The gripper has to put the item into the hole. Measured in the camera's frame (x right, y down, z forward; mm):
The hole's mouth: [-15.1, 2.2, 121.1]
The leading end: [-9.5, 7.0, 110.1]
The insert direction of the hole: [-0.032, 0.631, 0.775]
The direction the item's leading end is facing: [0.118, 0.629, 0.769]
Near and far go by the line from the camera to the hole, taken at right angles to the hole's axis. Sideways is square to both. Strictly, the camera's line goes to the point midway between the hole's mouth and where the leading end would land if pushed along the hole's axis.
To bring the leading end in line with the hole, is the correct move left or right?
Left

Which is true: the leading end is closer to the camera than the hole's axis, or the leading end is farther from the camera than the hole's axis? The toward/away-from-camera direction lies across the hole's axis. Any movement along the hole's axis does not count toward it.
Closer

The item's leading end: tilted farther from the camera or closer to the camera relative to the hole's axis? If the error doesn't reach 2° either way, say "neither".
neither

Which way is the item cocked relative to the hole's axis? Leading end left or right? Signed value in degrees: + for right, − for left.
9
